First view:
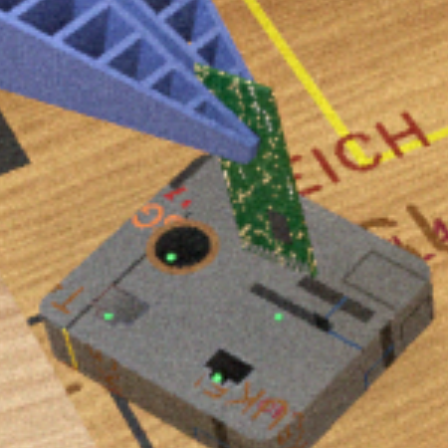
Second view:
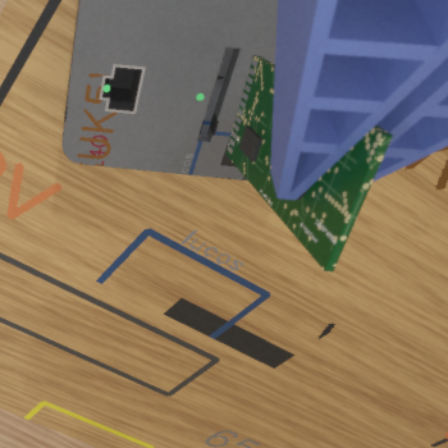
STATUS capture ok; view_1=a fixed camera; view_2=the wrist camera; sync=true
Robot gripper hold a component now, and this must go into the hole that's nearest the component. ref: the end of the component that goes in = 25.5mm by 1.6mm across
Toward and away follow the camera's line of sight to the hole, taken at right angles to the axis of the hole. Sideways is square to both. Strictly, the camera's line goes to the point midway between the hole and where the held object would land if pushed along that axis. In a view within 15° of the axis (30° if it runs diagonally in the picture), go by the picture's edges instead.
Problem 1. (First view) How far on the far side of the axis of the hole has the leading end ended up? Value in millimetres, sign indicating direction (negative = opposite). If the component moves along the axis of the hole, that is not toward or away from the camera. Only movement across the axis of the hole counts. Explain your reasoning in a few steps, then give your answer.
The first view: leading end at (280, 262), hole at (290, 306)
The second view: leading end at (241, 107), hole at (218, 98)
Let g be the gap along the axis, d the offset away from the first view's camera, and s the offset to the right in the first view
s ≈ -0.5 mm
In the first view it looks 11.8 mm out along the axis: 0.67 g + 0.74 d = 11.8
In the second view it looks 4.4 mm across the axis (right is positive): 0.98 d + 0.22 s = 4.4
Solving: g = 12.5 mm, d = 4.6 mm
=> 4.6
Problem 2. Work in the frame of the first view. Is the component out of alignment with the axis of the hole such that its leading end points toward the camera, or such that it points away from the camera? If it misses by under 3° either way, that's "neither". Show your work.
If it were straight, the component would be seen about 43° from end-on
It's seen about 54° from end-on
Its tail end leans 54 - 43 = 11° away from the camera, so its leading end points toward the camera
=> Toward
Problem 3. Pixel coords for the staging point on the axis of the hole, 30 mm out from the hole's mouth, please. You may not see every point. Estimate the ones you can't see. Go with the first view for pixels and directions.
(277, 229)
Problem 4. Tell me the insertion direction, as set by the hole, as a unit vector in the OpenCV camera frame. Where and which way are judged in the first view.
[0.01, 0.55, 0.83]
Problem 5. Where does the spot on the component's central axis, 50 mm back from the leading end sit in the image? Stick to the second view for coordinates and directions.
(332, 187)
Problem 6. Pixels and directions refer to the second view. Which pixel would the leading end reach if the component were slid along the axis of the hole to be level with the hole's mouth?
(232, 86)
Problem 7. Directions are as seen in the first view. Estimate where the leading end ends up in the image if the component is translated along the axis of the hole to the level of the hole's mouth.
(286, 293)
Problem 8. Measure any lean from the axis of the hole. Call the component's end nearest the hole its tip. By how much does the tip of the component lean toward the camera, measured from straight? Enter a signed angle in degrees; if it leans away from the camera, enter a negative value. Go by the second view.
-6°
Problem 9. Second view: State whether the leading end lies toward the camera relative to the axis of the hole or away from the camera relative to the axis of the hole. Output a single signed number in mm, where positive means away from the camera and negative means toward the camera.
-1.4
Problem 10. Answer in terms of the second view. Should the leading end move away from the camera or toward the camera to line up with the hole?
Away
